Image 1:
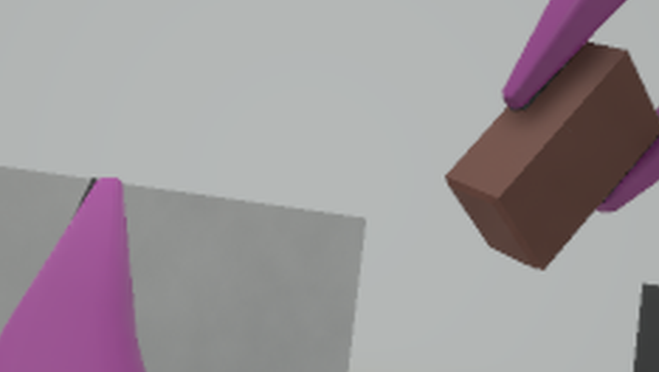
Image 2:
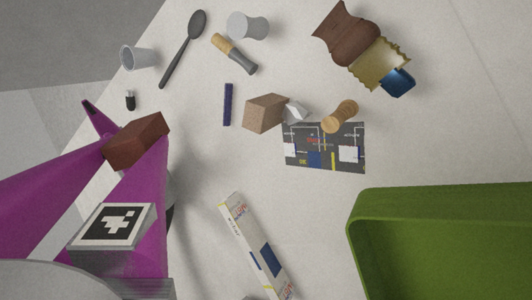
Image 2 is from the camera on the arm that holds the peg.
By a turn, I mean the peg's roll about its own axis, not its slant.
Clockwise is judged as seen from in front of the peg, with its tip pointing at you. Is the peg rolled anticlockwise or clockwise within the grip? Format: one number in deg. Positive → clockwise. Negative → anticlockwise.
19
